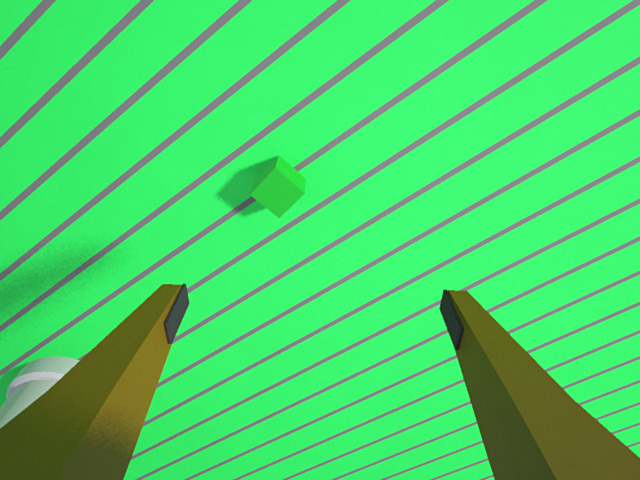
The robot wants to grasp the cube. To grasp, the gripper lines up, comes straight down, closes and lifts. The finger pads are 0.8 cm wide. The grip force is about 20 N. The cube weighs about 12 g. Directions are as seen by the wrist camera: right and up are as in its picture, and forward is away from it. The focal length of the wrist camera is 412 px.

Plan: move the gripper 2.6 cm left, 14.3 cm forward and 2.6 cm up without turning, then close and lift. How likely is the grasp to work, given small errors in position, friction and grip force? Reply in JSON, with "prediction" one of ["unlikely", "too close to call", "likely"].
{"prediction": "unlikely"}

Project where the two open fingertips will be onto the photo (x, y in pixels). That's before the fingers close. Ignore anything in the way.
[218, 225] and [337, 228]
